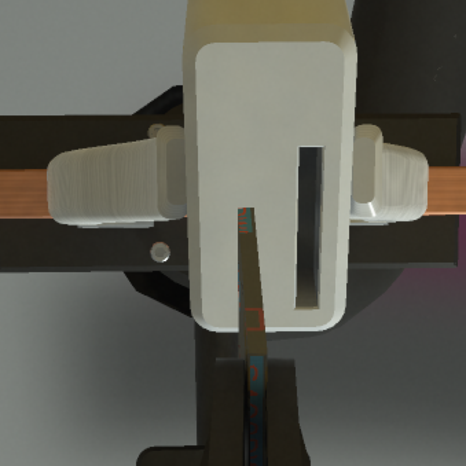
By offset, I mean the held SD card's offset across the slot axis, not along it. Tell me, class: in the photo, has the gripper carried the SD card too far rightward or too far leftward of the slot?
It has carried it too far leftward.
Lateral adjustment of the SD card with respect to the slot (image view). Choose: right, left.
Right
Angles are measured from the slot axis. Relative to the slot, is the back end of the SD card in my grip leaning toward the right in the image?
Yes
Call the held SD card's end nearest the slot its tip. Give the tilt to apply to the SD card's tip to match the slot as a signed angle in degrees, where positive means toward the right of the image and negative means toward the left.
+2°
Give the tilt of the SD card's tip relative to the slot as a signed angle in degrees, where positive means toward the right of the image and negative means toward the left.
-2°
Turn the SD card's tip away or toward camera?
away
